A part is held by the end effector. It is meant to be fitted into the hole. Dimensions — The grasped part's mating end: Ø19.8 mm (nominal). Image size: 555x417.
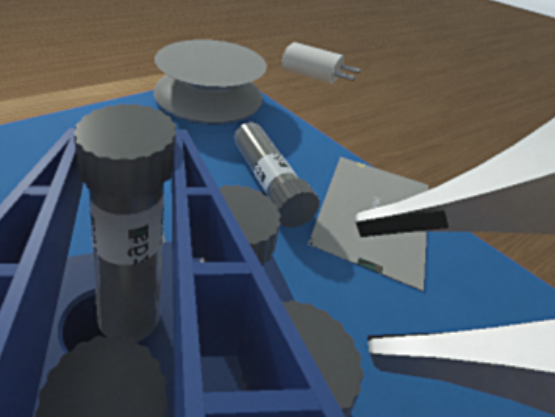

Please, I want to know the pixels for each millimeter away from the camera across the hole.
2.9
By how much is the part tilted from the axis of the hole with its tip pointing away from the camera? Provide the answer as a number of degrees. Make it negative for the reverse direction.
0
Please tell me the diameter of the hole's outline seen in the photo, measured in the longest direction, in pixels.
78
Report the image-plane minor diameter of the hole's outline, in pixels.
66
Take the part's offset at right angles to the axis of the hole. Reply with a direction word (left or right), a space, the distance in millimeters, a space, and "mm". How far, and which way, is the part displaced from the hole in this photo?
right 9 mm
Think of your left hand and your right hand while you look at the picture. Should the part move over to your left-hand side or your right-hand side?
It should move over to the left-hand side.
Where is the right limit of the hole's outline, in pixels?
[136, 317]
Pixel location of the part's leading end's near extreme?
[131, 342]
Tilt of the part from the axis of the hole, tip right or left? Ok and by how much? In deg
0°
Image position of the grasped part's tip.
[129, 315]
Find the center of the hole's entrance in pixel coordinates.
[100, 323]
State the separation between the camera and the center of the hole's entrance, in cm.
16.0 cm
